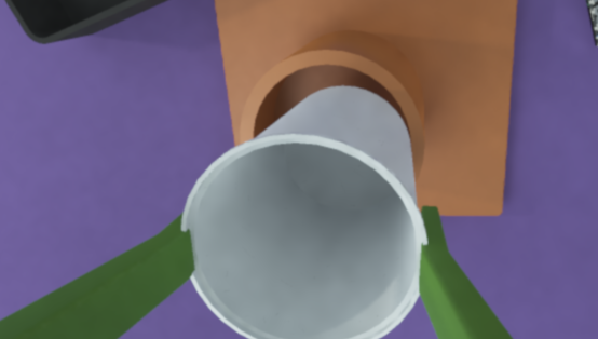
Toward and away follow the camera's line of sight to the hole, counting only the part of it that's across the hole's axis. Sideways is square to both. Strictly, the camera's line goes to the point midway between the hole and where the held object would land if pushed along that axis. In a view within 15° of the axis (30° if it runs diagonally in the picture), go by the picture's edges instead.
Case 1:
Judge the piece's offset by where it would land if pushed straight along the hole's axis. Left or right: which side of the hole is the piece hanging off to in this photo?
right
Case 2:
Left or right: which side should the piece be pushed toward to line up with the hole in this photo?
left
